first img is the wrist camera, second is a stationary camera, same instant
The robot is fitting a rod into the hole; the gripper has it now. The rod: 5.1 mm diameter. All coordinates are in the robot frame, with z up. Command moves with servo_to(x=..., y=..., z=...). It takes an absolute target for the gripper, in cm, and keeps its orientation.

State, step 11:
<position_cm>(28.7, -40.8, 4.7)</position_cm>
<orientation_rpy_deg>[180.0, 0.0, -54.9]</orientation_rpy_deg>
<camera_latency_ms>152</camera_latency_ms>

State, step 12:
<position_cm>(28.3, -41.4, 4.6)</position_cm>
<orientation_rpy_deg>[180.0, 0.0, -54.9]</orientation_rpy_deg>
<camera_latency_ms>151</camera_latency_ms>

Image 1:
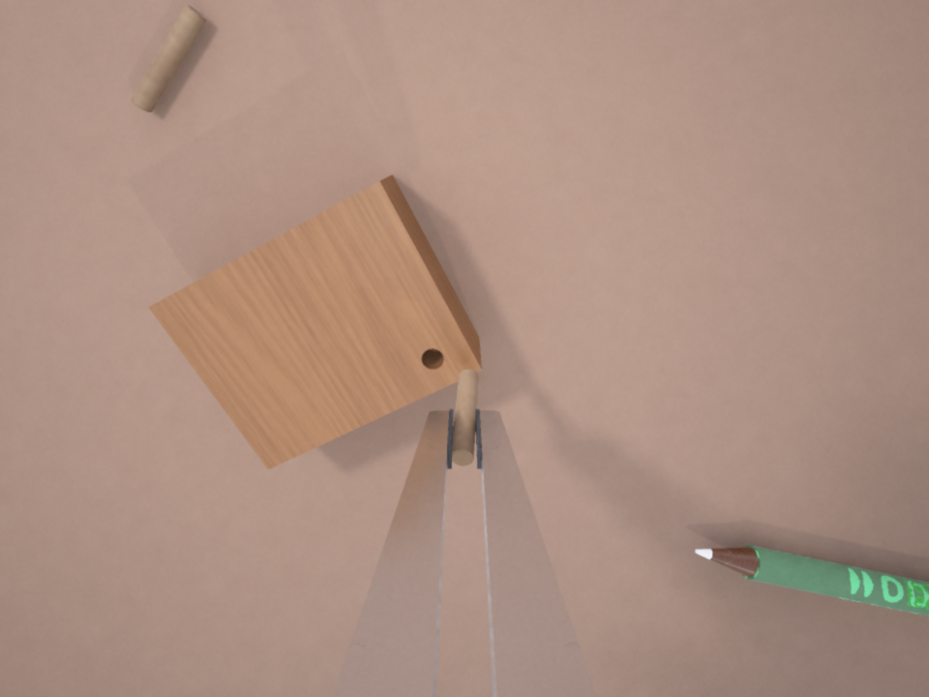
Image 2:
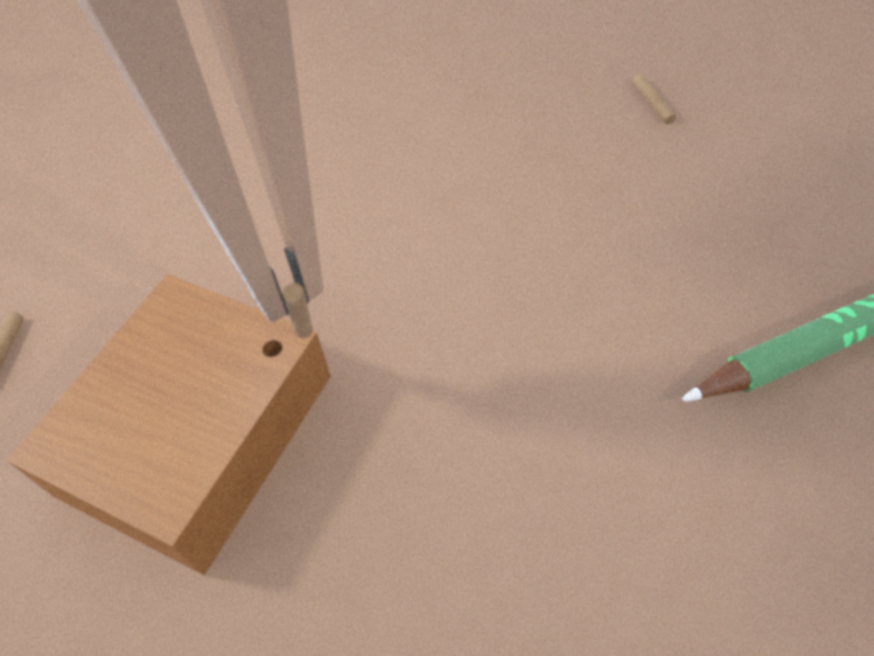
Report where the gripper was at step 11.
(28.7, -40.8, 4.7)

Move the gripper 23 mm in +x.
servo_to(x=30.6, y=-41.4, z=4.6)
